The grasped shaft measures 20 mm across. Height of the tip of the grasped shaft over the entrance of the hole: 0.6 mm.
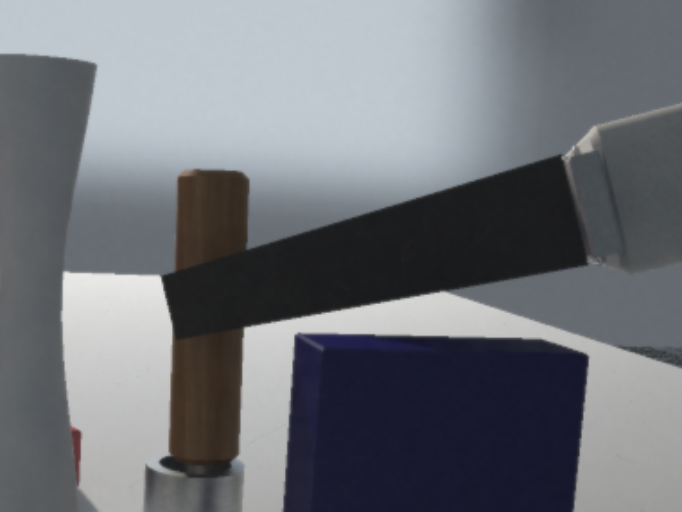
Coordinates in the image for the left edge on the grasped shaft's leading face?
(175, 458)

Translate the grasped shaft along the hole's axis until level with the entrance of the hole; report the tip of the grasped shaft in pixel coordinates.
(203, 461)

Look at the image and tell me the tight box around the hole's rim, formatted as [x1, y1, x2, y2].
[159, 453, 231, 473]

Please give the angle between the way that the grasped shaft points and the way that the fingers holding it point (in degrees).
74

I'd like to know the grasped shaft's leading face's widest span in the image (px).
56

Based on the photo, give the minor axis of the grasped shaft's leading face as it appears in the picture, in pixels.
13

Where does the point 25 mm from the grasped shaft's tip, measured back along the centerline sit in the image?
(206, 371)

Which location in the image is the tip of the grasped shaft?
(203, 459)

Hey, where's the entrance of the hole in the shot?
(195, 463)

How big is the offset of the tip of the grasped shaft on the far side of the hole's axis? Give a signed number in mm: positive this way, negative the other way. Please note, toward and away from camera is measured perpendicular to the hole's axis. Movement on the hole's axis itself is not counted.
+3

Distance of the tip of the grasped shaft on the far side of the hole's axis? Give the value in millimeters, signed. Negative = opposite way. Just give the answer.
+3

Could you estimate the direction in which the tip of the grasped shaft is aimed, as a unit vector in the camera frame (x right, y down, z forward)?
[-0.04, 1.00, 0.07]

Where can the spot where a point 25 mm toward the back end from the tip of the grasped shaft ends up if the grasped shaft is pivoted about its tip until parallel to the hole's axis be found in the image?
(208, 372)

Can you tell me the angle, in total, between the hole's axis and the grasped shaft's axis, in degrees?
3
